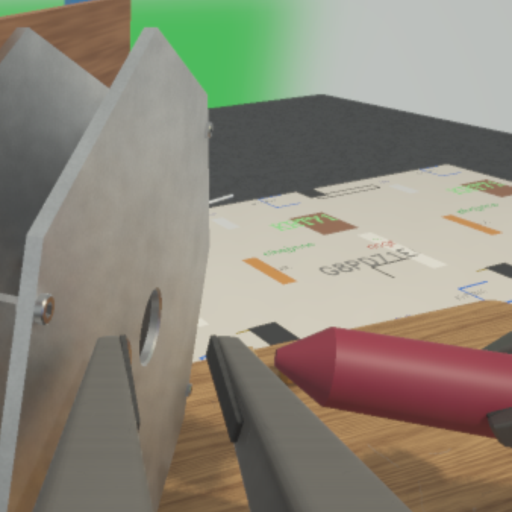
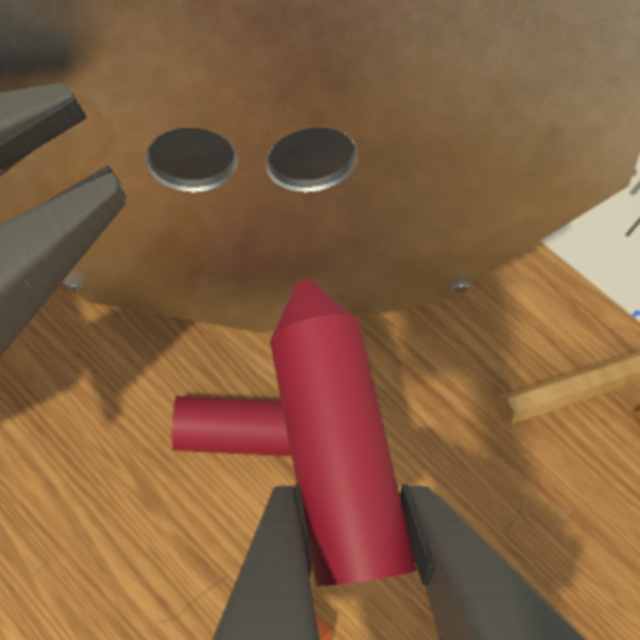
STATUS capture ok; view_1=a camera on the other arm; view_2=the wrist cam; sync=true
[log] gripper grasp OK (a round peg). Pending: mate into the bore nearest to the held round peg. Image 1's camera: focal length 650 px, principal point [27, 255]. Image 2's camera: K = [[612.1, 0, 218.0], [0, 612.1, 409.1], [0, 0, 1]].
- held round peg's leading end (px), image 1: [275, 357]
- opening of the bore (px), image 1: [151, 326]
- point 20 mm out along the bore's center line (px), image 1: [209, 338]
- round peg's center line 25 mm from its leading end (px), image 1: [361, 372]
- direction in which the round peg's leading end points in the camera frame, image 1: [-0.96, -0.14, 0.26]
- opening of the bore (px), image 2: [311, 161]
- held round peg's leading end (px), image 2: [304, 284]
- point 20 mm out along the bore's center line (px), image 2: [314, 219]
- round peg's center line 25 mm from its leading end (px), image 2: [322, 368]
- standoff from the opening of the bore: 41.1 mm
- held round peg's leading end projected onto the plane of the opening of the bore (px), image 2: [298, 161]
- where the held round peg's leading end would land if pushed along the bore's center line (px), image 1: [147, 332]
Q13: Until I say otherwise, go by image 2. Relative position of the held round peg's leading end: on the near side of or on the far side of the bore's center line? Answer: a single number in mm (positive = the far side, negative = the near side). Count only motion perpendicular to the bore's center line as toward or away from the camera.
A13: -0.7
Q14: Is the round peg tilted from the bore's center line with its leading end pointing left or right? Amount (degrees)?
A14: left, 8°
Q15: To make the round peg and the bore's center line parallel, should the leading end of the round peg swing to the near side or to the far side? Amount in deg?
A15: far side, 5°
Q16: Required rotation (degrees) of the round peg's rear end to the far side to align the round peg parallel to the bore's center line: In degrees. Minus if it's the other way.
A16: -5
